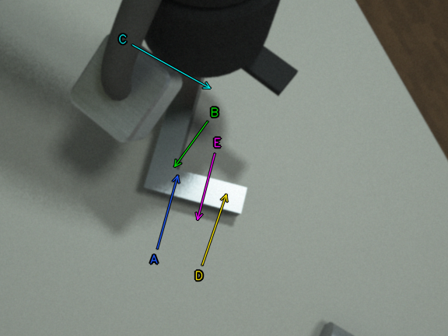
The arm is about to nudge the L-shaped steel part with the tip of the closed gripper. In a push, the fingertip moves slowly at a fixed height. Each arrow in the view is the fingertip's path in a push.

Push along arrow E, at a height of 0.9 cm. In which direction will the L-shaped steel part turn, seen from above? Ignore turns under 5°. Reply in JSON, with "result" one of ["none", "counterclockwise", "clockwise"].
{"result": "clockwise"}
